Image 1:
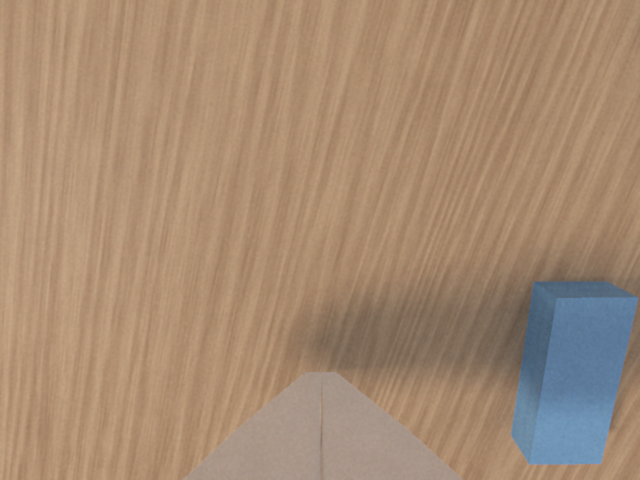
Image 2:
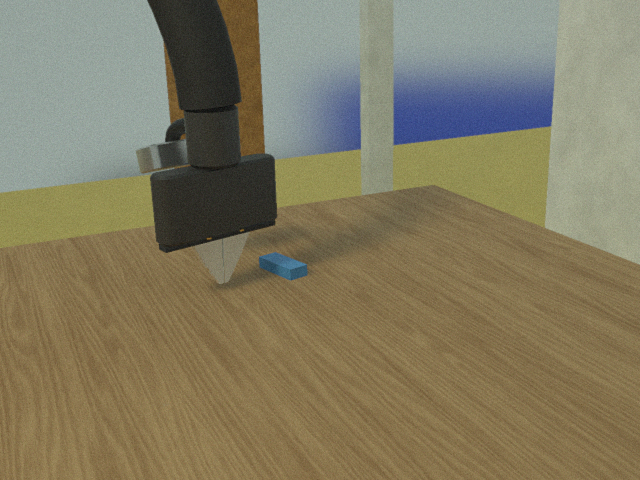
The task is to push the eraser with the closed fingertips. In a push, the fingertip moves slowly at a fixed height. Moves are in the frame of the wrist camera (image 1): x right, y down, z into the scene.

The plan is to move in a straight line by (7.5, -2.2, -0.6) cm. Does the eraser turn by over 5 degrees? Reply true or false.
true

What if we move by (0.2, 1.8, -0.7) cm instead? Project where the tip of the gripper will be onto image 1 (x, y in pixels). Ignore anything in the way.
(326, 461)

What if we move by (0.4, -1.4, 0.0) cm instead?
(337, 328)
